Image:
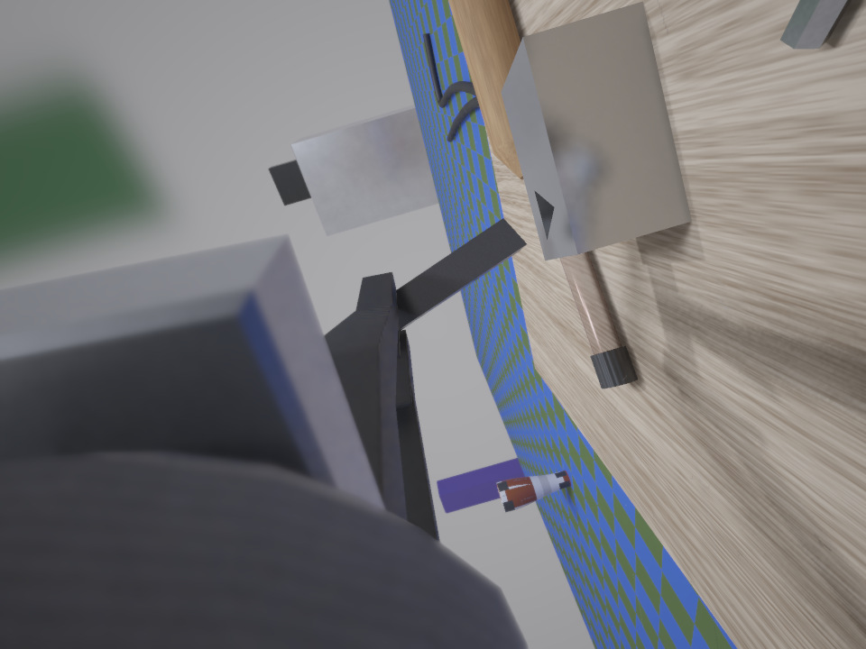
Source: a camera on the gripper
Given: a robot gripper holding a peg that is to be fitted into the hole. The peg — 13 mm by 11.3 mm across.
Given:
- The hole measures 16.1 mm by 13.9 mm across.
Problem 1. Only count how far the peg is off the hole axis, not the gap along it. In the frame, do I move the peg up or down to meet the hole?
up
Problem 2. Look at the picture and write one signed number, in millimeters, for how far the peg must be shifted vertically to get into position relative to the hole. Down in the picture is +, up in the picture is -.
-5 mm
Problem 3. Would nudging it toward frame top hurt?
No
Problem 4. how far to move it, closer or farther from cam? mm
closer, 4 mm
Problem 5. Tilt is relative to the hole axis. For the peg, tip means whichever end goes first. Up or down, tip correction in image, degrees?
Down 18°
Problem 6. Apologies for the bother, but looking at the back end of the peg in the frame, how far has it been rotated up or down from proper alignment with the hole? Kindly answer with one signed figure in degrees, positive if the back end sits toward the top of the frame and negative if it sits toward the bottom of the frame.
-18°
